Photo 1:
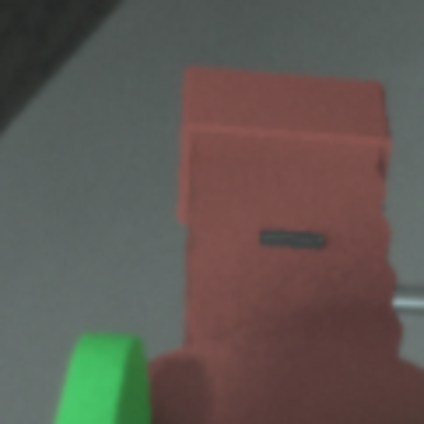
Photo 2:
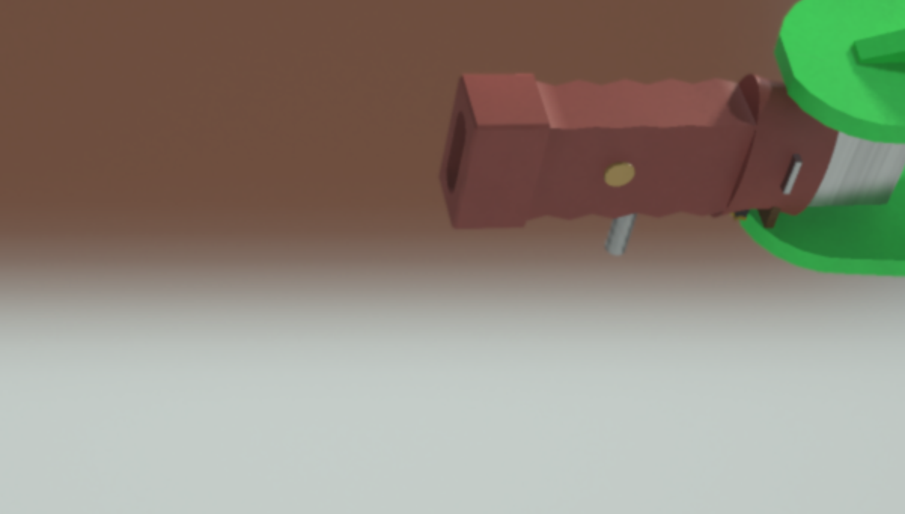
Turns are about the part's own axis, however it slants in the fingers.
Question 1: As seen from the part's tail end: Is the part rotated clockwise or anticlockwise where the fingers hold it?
clockwise

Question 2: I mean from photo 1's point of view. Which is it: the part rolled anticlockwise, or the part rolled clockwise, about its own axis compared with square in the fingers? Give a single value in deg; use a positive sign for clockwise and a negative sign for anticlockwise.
4

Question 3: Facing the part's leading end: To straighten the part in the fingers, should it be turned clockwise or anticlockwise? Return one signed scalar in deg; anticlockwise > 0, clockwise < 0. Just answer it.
-4
